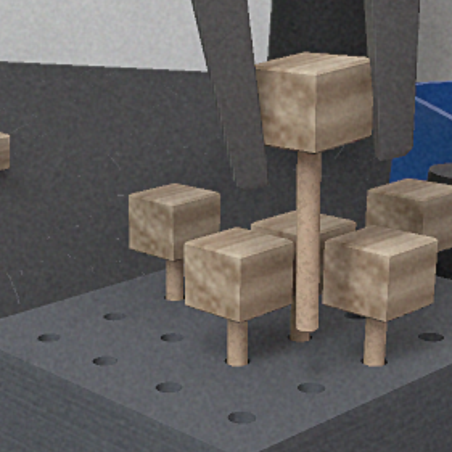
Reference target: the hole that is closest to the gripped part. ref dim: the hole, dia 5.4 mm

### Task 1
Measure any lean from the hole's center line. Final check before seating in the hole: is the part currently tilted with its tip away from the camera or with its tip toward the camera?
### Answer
It is tilted with its tip 2° away from the camera.
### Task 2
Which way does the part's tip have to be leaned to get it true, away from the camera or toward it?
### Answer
Toward
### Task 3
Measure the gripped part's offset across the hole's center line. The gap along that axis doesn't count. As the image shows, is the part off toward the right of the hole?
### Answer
No
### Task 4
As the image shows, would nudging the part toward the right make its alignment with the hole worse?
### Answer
No
